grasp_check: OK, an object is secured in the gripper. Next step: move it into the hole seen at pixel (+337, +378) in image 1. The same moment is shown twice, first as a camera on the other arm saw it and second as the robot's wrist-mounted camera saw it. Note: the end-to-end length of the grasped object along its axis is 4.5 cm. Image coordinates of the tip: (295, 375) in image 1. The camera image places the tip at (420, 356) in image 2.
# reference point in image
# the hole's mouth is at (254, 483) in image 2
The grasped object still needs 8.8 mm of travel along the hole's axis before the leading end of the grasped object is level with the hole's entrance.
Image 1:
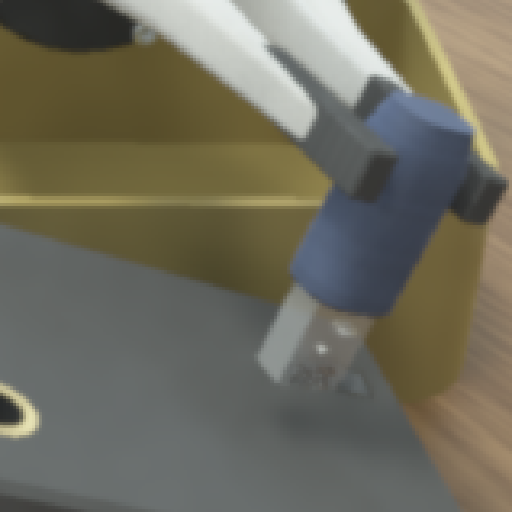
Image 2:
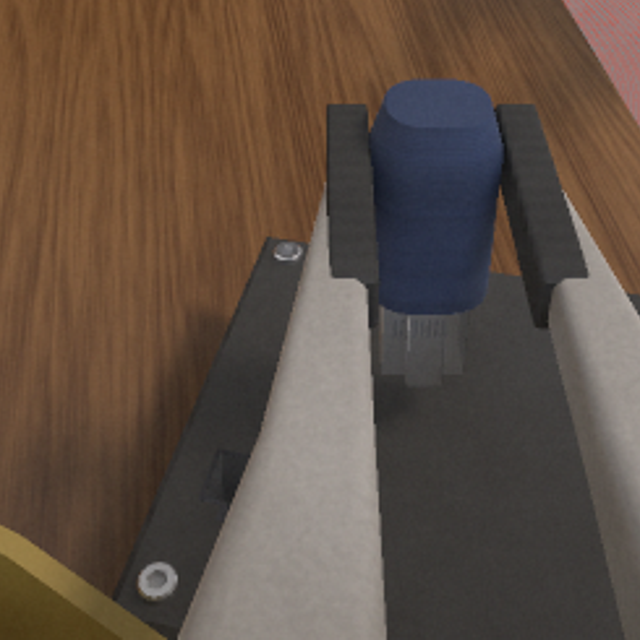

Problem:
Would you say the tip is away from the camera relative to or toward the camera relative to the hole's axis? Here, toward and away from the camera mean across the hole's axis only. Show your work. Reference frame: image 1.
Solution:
Image 1: tip at (295, 375), hole at (337, 378)
Image 2: tip at (420, 356), hole at (254, 483)
Let g be the gap along the axis, d the offset away from image 1's camera, and s the offset to the right in image 1
s ≈ -6.0 mm
In image 1 it looks -2.8 mm out along the axis: 0.91 g + 0.4 d = -2.8
In image 2 it looks 24.9 mm across the axis (right is positive): -0.79 d - 0.61 s = 24.9
Solving: g = 8.7 mm, d = -26.9 mm
So: Toward

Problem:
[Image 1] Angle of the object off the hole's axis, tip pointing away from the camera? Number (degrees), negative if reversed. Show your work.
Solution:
Tip at (295, 375)
30 mm back along its center line: (385, 204)
If it were straight, that would be at (390, 208)
The difference has a component of 1.6 px away from the camera
At about 2.2 px/mm, that's 1.6 / 2.2 = 0.7 mm
Its back end leans asin(0.7 / 30) = 1° that way, so its tip points toward the camera
So: -1

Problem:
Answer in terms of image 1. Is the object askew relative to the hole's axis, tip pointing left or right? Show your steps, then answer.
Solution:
Tip at (295, 375)
30 mm back along its center line: (385, 204)
If it were straight, that would be at (390, 208)
The difference has a component of 6.0 px left
At about 7.0 px/mm, that's 6.0 / 7.0 = 0.9 mm
Its back end leans asin(0.9 / 30) = 2° that way, so its tip points right
So: Right

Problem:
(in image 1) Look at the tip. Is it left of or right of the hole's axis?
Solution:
Left

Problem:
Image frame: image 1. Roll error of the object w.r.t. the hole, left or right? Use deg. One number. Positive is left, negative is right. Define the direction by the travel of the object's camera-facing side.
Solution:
-13
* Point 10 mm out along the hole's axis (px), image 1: (365, 330)
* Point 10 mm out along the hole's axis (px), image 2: (251, 433)
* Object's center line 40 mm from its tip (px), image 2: (436, 135)
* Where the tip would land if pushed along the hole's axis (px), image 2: (417, 399)
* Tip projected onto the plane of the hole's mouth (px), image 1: (269, 420)
